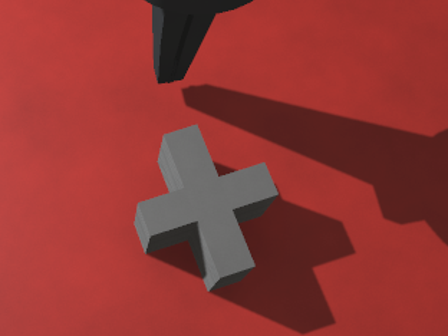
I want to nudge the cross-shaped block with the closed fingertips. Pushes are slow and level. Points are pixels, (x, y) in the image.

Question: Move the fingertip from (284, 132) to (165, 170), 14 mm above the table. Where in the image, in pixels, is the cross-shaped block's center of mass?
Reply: (202, 209)

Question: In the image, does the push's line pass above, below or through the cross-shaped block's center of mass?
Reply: Above it

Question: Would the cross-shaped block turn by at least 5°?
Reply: Yes
